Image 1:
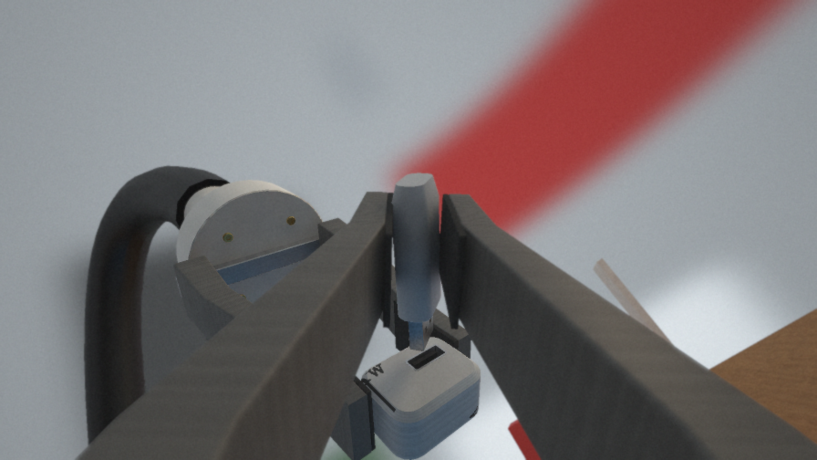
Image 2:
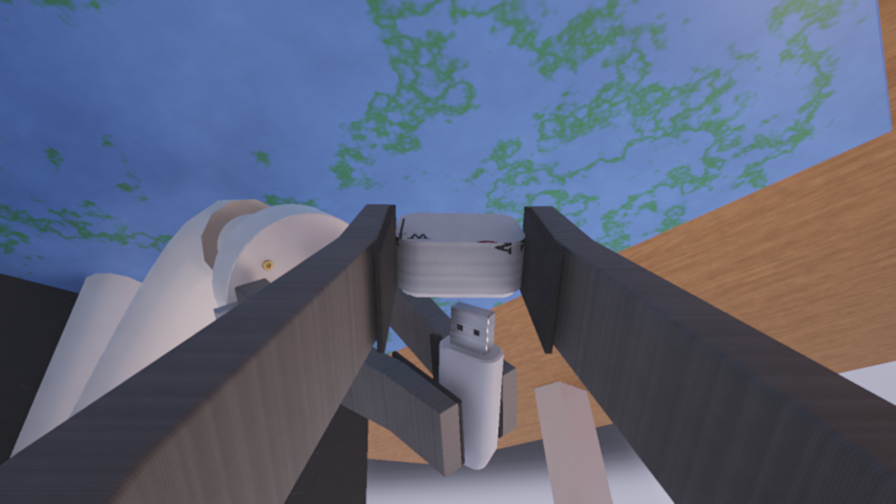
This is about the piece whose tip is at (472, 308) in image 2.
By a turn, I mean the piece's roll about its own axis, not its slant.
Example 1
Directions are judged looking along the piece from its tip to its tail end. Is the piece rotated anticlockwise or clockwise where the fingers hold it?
Anticlockwise
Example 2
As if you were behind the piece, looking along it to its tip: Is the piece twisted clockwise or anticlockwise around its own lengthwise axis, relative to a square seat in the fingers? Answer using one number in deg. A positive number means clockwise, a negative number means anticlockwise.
19
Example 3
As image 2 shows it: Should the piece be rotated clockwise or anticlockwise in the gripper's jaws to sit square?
Clockwise
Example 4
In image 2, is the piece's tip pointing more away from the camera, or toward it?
Toward
